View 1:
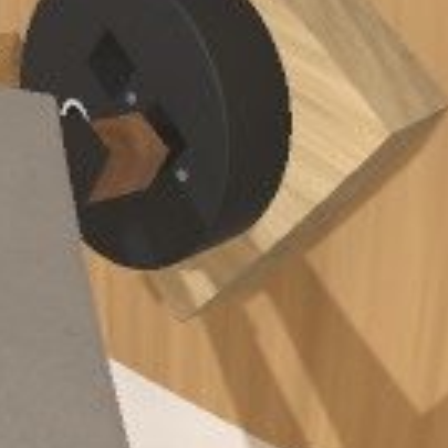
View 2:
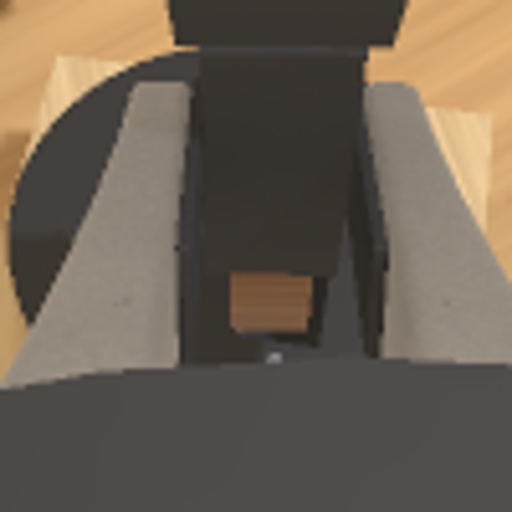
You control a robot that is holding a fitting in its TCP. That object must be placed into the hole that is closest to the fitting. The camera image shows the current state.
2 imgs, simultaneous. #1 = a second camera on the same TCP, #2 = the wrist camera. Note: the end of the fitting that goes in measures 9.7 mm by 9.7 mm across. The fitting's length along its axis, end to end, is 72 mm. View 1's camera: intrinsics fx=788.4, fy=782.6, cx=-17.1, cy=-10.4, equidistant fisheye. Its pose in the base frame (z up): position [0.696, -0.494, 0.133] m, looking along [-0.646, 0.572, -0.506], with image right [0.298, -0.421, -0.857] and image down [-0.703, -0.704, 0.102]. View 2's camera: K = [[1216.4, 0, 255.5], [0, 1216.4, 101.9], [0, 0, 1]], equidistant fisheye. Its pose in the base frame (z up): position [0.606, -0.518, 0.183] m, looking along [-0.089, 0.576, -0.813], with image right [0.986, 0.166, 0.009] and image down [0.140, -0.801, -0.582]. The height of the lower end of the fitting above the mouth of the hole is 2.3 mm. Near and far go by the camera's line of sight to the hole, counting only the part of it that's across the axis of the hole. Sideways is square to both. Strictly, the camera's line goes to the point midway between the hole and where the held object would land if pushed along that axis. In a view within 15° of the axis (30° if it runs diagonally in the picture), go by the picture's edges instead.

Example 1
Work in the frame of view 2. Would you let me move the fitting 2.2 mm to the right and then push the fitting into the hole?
No. Swing the fitting's back end 3 degrees nearer to the camera, pivoting on its leading end. Twist it 9 degrees clockwise, as seen from its back end. Then make that move, and slide it straight in.
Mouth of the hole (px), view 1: (159, 139)
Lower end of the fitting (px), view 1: (145, 150)
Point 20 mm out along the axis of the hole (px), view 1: (69, 164)
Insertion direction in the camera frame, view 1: [0.86, -0.10, 0.51]
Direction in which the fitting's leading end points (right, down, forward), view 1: [0.88, -0.06, 0.47]
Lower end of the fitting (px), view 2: (268, 297)
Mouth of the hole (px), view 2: (284, 306)
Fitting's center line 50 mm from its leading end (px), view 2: (282, 32)
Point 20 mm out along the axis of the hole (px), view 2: (289, 229)
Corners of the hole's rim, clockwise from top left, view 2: (251, 265), (329, 277), (318, 348), (238, 335)
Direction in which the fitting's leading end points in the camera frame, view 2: [-0.02, 0.63, 0.78]
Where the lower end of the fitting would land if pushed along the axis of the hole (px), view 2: (267, 305)
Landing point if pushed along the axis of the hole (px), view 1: (154, 147)
